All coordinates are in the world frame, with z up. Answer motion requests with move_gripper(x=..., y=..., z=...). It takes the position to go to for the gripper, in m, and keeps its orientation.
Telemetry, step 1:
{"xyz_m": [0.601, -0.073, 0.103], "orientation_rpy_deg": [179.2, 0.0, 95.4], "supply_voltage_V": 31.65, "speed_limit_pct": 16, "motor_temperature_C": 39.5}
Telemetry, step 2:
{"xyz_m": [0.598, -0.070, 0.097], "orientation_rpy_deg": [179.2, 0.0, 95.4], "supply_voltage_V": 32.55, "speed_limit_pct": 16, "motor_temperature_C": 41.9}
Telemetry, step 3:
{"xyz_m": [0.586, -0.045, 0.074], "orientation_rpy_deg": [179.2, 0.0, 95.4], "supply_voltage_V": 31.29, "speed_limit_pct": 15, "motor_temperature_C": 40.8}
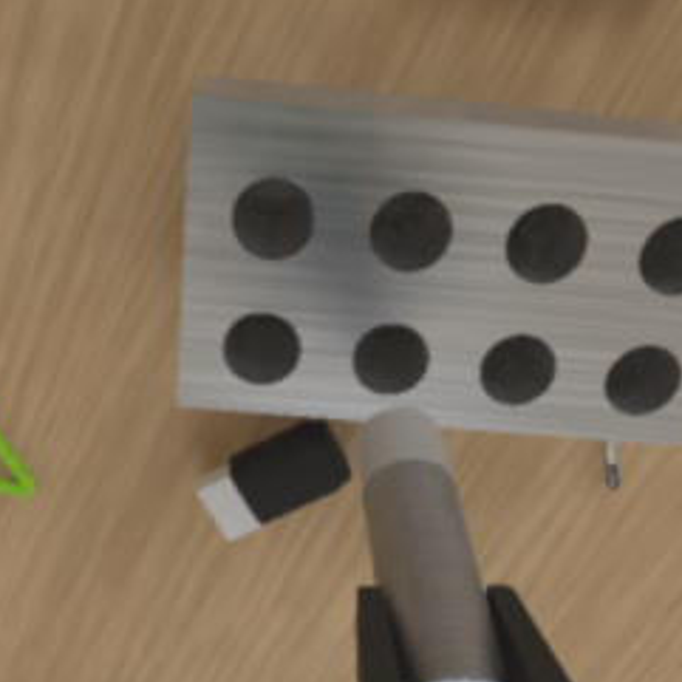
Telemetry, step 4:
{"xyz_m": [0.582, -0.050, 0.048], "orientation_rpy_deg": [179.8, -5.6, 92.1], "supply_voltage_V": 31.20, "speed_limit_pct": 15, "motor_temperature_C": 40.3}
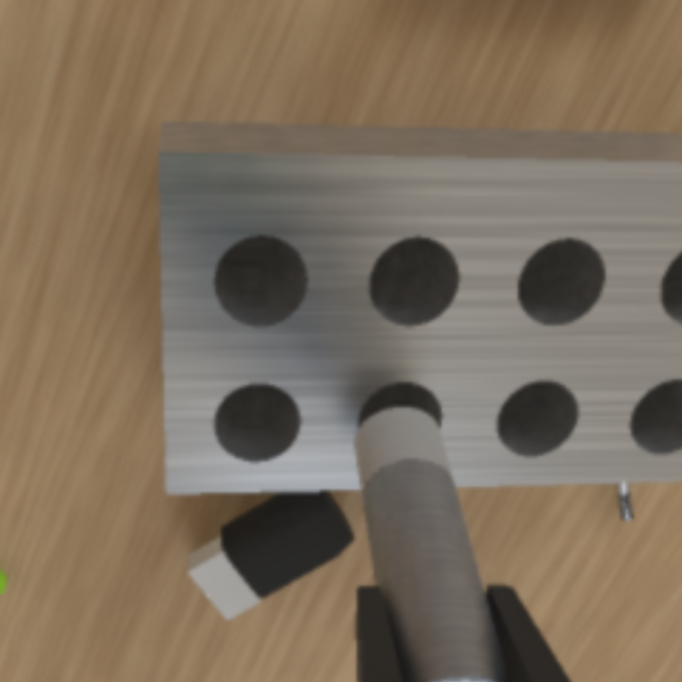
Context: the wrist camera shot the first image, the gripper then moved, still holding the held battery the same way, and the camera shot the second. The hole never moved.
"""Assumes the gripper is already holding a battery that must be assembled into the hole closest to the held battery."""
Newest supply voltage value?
31.20 V
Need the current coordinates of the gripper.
[0.582, -0.050, 0.048]
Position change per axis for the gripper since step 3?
[-0.004, -0.005, -0.026]
